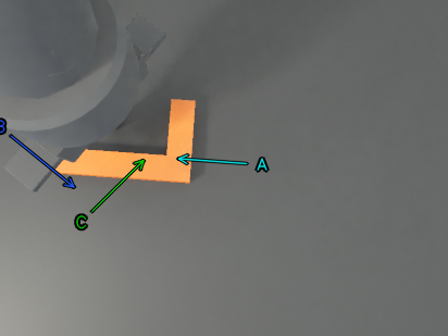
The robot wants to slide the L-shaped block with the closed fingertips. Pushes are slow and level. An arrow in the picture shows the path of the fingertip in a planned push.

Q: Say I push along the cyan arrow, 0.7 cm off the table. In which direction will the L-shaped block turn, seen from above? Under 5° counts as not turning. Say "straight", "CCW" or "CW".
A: straight
